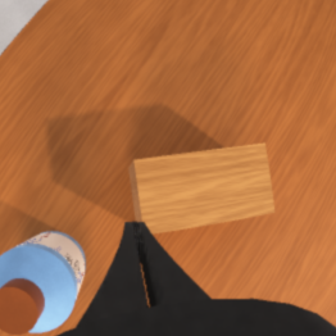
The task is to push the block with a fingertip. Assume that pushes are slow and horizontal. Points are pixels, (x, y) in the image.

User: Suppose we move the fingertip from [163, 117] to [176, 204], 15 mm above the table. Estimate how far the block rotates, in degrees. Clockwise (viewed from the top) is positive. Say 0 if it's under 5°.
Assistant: -42
